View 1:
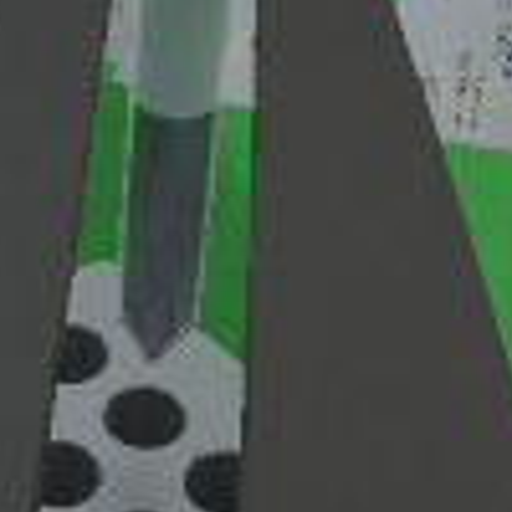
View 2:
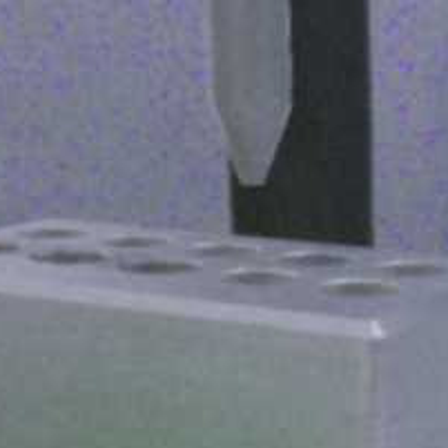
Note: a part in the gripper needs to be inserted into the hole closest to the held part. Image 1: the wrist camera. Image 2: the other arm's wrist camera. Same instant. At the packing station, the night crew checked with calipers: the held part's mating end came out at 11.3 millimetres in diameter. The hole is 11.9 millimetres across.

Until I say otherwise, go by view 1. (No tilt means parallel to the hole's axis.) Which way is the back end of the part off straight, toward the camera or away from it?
Toward the camera, by 4°.
